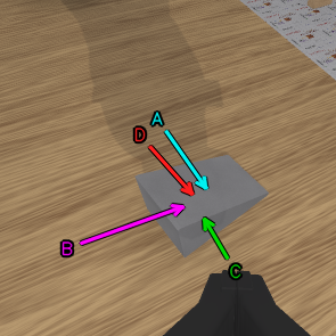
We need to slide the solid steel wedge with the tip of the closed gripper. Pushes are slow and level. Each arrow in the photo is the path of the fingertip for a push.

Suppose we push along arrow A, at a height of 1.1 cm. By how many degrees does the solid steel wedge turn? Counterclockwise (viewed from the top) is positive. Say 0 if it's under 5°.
-19

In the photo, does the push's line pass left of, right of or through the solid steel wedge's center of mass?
Right of it

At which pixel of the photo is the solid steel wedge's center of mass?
(195, 199)

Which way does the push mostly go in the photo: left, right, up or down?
down
